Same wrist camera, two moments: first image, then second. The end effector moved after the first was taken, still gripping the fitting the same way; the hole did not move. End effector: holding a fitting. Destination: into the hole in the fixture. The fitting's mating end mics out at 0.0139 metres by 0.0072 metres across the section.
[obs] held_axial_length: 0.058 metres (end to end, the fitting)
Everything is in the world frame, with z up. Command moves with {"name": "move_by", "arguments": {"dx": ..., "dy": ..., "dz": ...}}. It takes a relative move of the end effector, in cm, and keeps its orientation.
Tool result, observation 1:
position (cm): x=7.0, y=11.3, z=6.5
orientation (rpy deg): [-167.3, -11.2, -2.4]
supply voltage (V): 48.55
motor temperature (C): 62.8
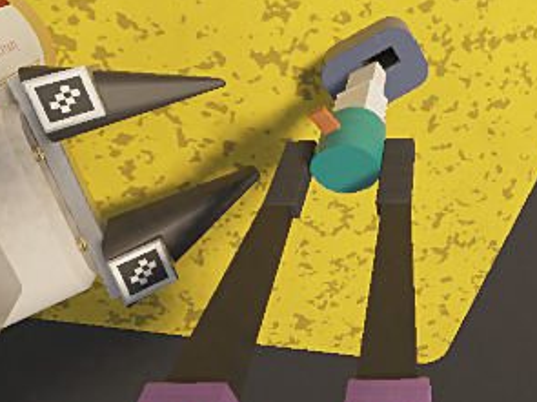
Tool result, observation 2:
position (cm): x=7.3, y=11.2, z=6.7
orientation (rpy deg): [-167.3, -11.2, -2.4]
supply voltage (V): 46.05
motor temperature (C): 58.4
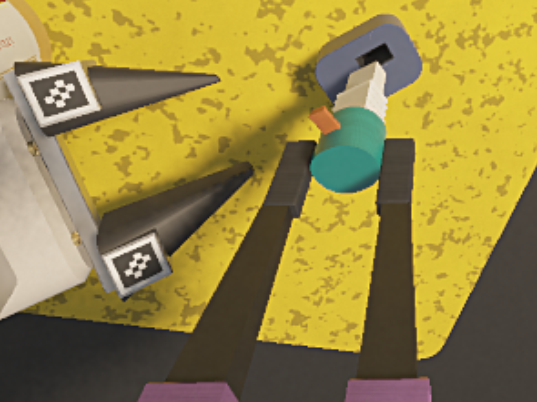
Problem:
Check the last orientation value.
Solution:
[-167.3, -11.2, -2.4]
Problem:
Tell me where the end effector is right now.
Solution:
x=7.3, y=11.2, z=6.7
